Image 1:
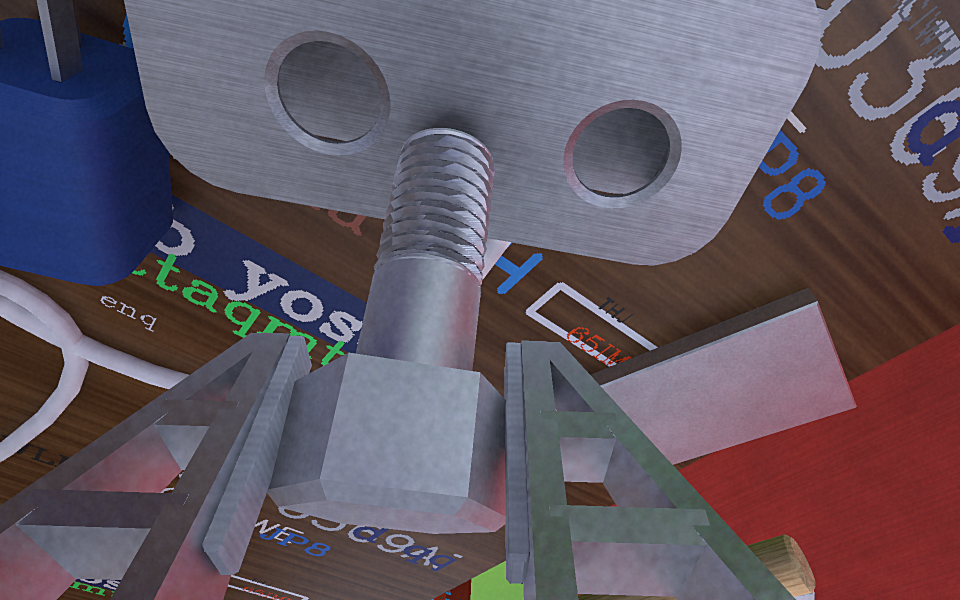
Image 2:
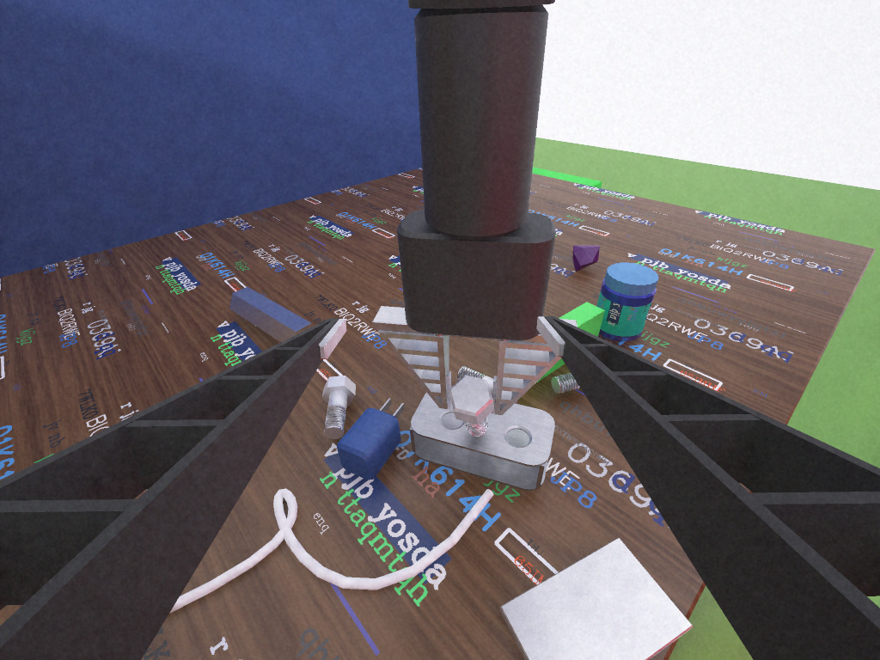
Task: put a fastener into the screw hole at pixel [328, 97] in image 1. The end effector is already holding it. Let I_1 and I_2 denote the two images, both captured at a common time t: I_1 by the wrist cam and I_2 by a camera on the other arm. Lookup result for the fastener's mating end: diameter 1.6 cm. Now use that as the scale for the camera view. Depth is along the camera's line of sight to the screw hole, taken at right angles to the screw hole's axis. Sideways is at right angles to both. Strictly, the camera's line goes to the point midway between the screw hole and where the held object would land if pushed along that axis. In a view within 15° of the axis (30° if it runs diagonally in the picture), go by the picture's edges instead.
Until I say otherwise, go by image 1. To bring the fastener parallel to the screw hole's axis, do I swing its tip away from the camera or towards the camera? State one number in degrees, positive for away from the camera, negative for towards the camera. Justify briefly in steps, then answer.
If it were straight, the fastener would be seen about 27° from end-on
It's seen about 48° from end-on
Its rear end leans 48 - 27 = 21° away from the camera, so its tip points towards the camera
Answer: +21
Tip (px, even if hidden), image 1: (447, 161)
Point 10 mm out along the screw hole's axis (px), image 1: (311, 122)
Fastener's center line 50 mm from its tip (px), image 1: (396, 472)
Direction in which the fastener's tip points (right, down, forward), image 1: [0.09, -0.87, 0.48]
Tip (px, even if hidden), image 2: (477, 426)
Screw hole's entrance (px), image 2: (452, 419)
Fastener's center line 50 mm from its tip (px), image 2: (471, 397)
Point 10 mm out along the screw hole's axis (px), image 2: (452, 410)
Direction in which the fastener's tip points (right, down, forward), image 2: [0.15, 0.54, 0.83]
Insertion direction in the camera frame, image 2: [0.03, 0.80, 0.60]
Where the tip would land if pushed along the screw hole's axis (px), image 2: (476, 430)
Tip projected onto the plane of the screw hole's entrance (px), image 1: (449, 148)
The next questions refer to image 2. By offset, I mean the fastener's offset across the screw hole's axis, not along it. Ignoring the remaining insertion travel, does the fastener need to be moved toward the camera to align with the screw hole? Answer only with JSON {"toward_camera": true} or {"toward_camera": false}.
{"toward_camera": false}
